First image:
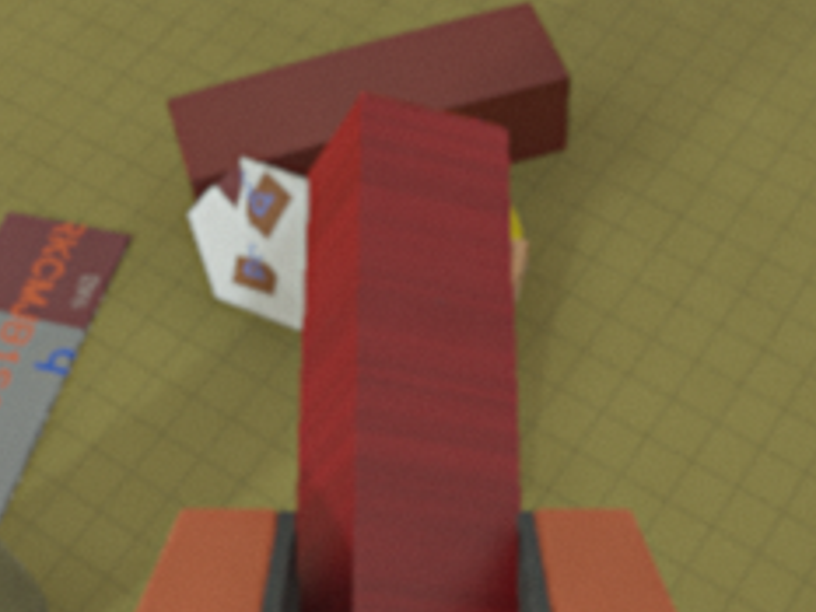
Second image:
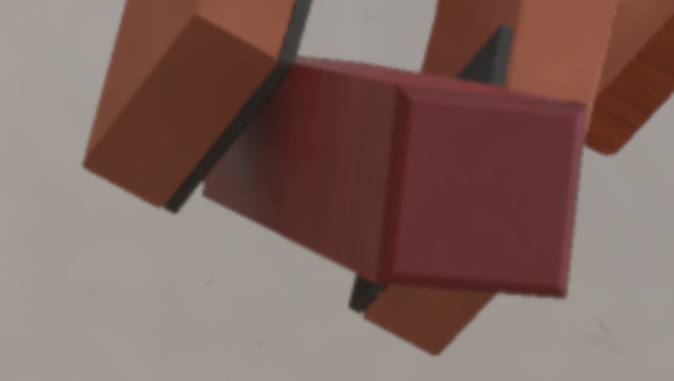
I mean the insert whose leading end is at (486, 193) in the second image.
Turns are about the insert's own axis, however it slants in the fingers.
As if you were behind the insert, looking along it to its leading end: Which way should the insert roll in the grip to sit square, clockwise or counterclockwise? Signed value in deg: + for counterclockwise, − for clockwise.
22.9
